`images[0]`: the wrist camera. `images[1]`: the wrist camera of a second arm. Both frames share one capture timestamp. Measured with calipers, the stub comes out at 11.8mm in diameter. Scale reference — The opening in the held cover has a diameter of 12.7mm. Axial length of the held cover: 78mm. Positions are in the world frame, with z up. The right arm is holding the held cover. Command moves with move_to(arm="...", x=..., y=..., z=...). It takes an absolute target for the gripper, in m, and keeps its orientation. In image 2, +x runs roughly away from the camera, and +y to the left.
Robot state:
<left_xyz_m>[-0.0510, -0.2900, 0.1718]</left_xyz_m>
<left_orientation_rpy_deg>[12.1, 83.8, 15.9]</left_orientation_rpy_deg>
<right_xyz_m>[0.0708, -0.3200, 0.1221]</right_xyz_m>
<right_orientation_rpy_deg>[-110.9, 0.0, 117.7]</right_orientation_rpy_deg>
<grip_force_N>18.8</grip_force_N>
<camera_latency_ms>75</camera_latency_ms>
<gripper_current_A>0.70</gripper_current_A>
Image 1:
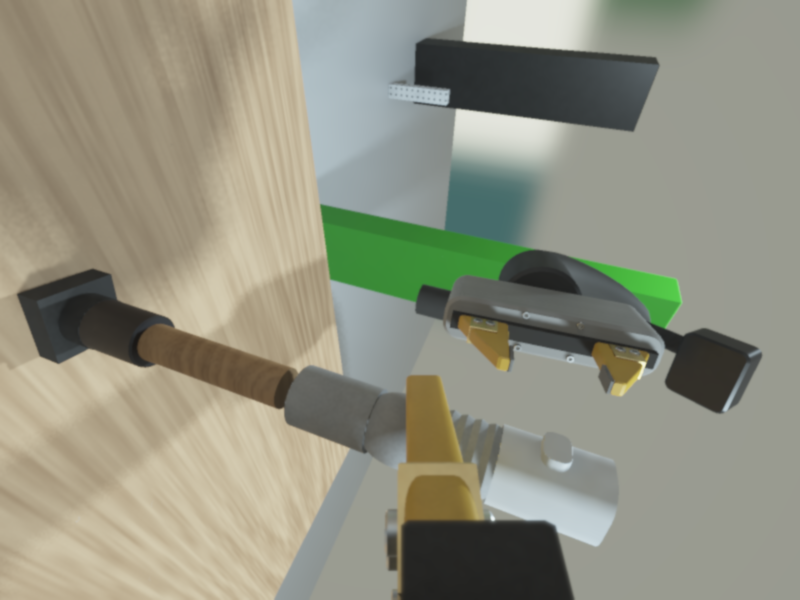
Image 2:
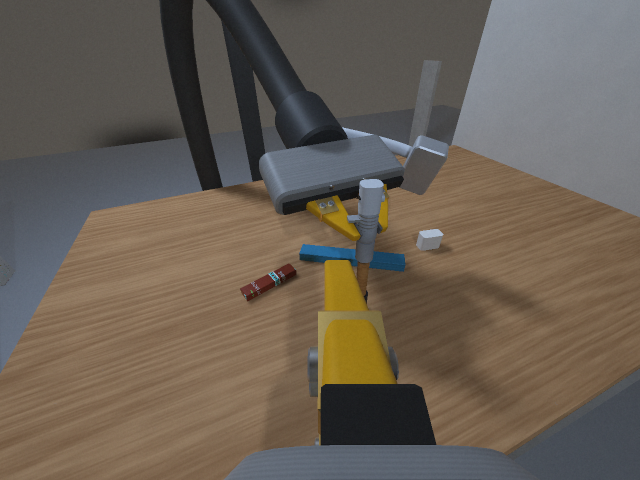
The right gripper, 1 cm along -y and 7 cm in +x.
move_to(arm="right", x=0.1408, y=-0.3300, z=0.1221)
